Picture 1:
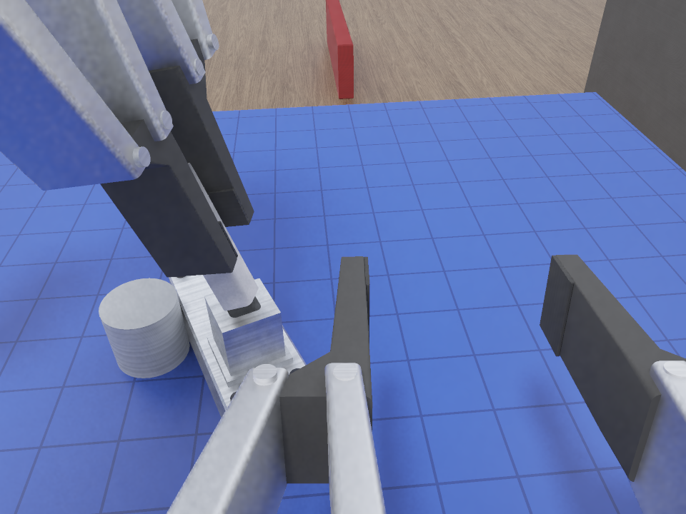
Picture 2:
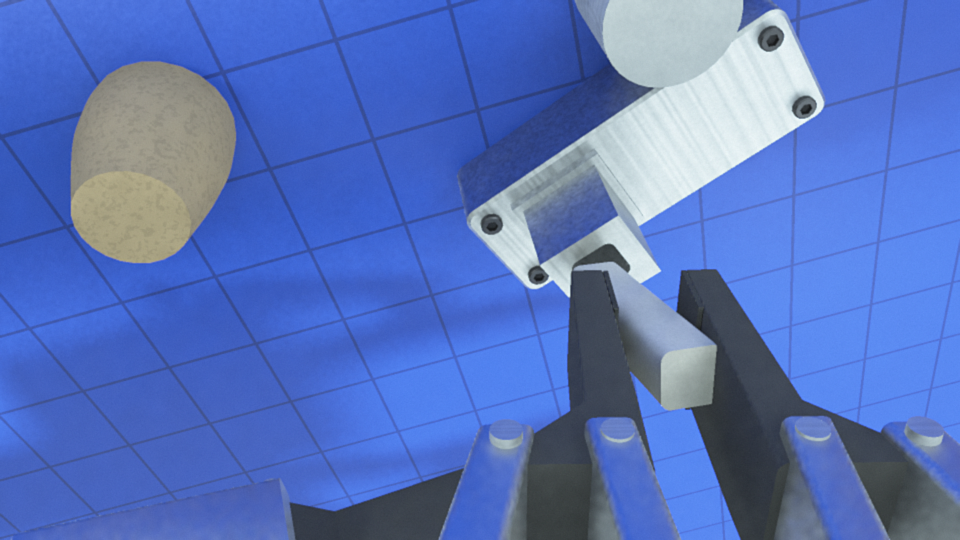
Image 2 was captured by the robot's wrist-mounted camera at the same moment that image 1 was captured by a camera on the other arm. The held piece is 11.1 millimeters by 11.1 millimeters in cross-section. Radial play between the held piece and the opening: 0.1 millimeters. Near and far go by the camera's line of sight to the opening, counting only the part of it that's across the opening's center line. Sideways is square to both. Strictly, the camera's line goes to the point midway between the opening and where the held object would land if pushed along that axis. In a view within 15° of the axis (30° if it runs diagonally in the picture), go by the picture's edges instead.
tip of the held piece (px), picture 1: x=241, y=298
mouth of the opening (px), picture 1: x=241, y=304
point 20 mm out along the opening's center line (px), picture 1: x=234, y=259
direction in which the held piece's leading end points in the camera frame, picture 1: [0.36, 0.81, 0.47]
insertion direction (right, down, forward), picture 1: [0.02, 0.79, 0.61]
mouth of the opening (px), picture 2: x=601, y=268
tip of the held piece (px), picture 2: x=595, y=287
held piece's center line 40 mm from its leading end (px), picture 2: x=669, y=356
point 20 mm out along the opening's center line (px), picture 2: x=625, y=326
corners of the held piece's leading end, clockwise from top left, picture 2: x=571, y=266, x=618, y=260, x=618, y=306, x=572, y=312
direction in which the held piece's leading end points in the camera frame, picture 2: [-0.20, -0.30, 0.93]
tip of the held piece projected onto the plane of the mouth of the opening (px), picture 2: x=590, y=273
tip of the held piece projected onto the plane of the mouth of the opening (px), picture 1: x=242, y=309
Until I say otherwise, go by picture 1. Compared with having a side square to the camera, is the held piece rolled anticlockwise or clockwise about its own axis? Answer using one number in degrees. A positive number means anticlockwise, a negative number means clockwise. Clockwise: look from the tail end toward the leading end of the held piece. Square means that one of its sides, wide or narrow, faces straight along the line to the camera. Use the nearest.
-34
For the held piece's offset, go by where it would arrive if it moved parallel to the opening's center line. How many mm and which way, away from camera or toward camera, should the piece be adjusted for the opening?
2.9 mm away from the camera.
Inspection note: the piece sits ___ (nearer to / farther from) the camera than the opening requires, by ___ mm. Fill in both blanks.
Nearer to, 2.9 mm
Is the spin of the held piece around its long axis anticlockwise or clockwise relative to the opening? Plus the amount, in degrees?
clockwise, 36°
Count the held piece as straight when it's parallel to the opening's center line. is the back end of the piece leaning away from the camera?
yes
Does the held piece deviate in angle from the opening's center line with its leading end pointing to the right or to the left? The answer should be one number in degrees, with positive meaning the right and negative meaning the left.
+18
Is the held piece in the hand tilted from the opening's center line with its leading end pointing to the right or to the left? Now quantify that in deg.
right, 18°
